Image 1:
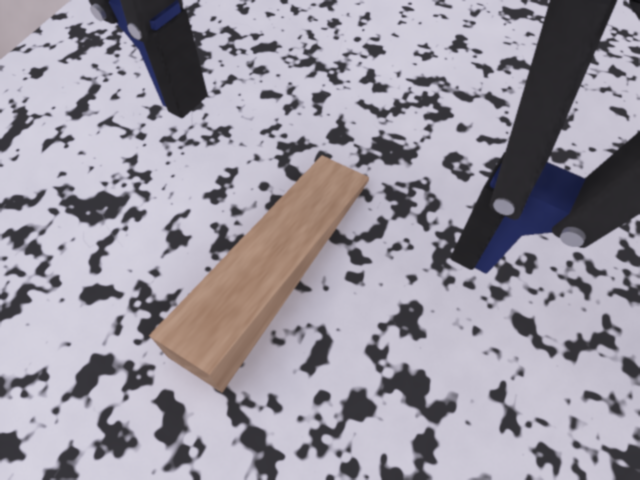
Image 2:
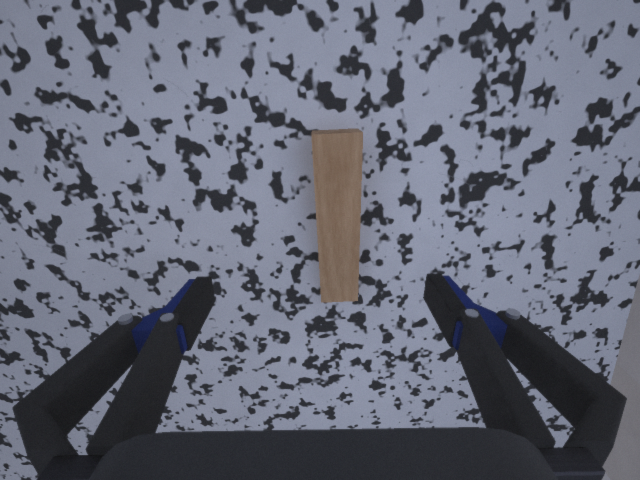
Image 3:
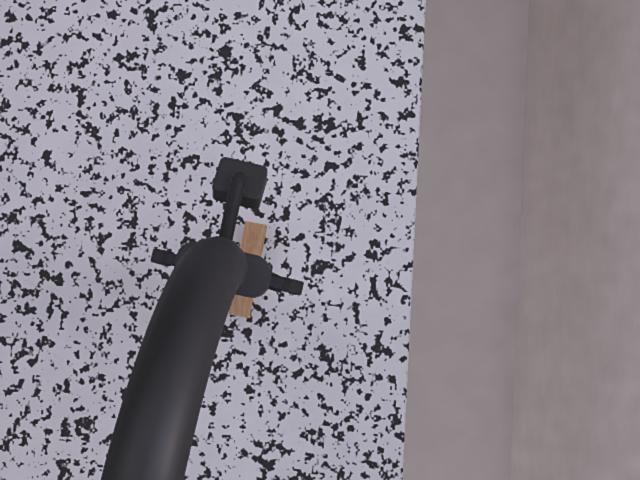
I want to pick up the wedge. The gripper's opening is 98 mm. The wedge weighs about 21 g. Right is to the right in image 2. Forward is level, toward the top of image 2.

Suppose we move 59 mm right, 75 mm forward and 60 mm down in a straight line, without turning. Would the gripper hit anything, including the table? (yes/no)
yes
